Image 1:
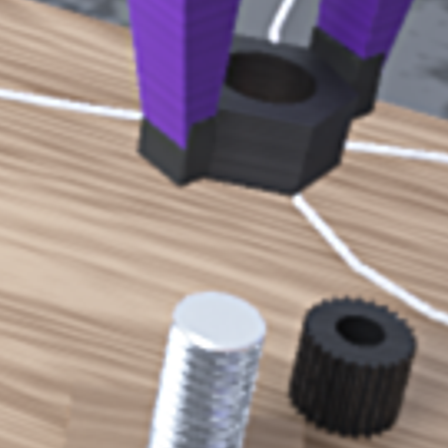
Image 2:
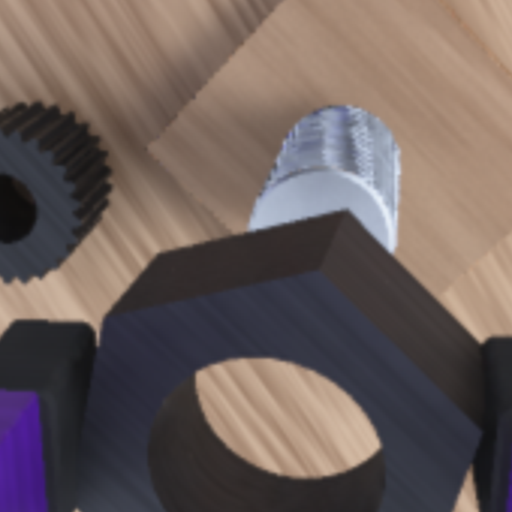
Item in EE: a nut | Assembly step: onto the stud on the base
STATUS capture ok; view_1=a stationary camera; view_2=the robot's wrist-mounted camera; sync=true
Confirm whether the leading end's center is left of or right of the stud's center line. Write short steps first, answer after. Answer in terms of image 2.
Leading end at (297, 385), stud at (319, 240)
Gap along the axis ≈ 45.3 mm
Pushed straight on, it lands at (331, 244)
Its miss has a component of 12.3 px right
Scale that way ≈ 7.6 px/mm
Offset = 12.3 / 7.6 = 1.6 mm
Answer: Right

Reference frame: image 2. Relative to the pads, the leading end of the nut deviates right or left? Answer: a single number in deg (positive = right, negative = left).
6

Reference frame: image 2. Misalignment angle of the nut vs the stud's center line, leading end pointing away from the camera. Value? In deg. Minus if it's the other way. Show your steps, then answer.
Leading end at (297, 385)
10 mm back along its center line: (279, 431)
If it were straight, that would be at (286, 431)
The difference has a component of 2.7 px away from the camera
At about 9.94 px/mm, that's 2.7 / 9.94 = 0.3 mm
Its rear end leans asin(0.3 / 10) = 2° that way, so its leading end points toward the camera
Answer: -2
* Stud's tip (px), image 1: (220, 319)
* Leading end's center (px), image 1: (248, 147)
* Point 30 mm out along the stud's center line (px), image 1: (243, 207)
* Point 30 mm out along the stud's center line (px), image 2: (297, 322)
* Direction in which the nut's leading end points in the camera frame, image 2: [0.19, -0.43, 0.88]
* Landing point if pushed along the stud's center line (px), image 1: (213, 319)
